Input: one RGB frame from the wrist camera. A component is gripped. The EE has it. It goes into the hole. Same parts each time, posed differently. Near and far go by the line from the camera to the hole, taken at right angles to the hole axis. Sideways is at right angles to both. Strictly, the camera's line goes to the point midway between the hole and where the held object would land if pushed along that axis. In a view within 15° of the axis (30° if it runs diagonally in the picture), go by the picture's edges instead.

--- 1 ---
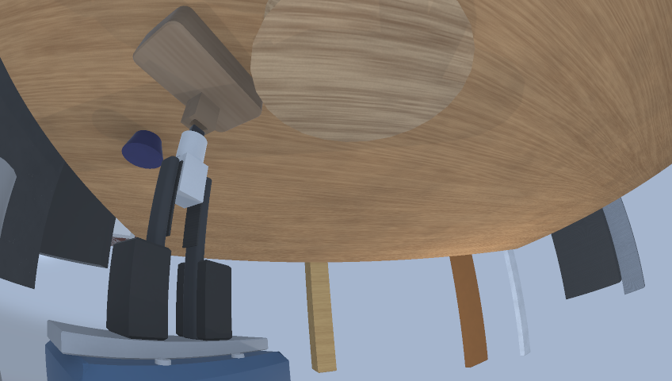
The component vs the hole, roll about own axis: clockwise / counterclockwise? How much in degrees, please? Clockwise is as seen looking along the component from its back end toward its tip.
0°

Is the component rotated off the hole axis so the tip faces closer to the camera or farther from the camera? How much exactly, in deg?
0°

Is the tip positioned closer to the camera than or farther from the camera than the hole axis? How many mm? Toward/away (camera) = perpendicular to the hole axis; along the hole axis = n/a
0 mm

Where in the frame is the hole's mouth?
(197, 126)

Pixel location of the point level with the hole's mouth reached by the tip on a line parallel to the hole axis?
(197, 126)

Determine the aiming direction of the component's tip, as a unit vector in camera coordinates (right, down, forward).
[-0.08, -0.89, 0.44]

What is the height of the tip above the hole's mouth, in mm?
2

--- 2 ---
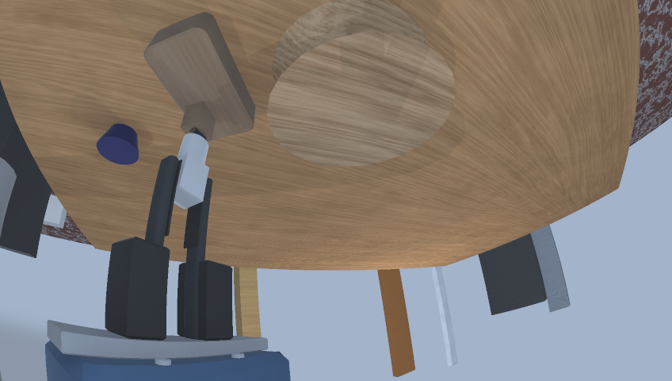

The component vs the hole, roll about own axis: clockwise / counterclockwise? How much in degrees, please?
17° counterclockwise

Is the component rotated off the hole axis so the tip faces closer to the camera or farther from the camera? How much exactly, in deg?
5° farther

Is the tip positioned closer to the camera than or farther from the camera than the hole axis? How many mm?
1 mm closer

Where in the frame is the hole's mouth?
(196, 134)

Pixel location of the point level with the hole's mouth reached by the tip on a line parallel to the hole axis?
(198, 133)

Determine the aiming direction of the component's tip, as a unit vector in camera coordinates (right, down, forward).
[-0.11, -0.83, 0.55]

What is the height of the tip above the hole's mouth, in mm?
1
